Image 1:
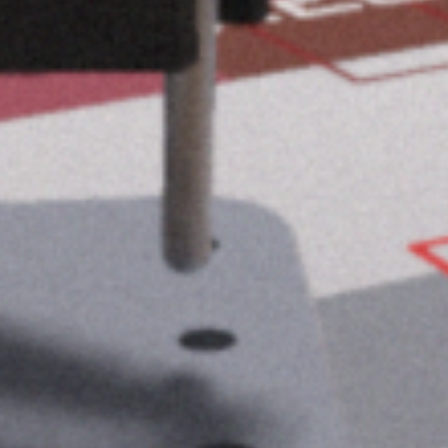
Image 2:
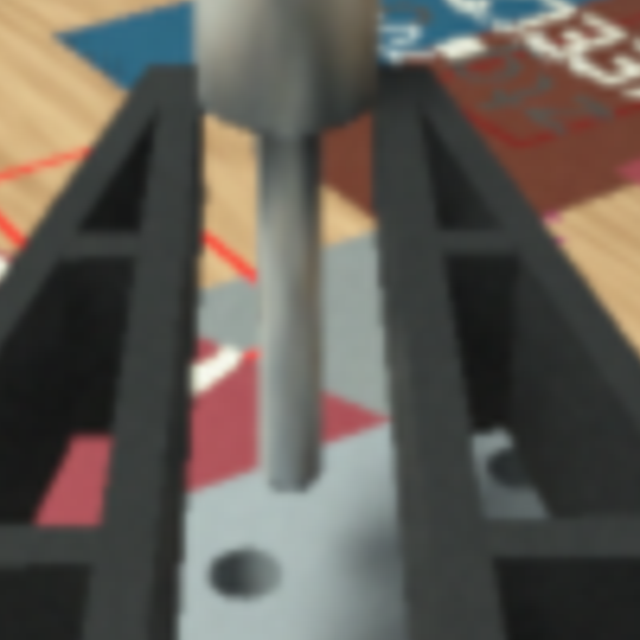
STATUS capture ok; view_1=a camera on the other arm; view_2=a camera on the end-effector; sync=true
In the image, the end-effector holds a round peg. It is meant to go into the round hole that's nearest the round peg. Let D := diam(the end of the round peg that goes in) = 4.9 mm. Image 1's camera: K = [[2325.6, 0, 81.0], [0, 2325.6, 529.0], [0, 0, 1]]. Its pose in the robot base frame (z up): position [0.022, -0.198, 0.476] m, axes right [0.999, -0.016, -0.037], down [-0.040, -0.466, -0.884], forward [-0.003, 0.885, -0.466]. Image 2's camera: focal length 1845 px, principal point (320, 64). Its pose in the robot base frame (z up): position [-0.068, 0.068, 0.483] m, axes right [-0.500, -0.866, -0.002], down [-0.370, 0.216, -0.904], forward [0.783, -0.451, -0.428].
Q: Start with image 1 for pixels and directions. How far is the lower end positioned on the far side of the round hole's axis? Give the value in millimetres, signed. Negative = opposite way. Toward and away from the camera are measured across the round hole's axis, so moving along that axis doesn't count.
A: -3
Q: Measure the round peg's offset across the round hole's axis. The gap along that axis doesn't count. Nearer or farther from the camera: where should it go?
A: farther
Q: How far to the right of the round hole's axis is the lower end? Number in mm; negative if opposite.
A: -2
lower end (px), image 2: (292, 487)
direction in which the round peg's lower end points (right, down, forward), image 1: [0.01, 0.88, 0.48]
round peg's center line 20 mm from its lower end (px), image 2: (290, 259)
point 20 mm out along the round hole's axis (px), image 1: (204, 148)
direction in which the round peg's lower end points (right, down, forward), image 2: [0.00, 0.92, 0.40]
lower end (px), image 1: (186, 271)
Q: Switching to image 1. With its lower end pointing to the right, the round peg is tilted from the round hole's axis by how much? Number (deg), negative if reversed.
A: -2
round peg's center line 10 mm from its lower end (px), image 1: (187, 173)
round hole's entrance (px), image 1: (207, 340)
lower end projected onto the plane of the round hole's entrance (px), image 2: (293, 575)
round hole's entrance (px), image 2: (245, 573)
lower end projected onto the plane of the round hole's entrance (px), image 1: (187, 353)
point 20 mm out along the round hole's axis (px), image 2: (240, 362)
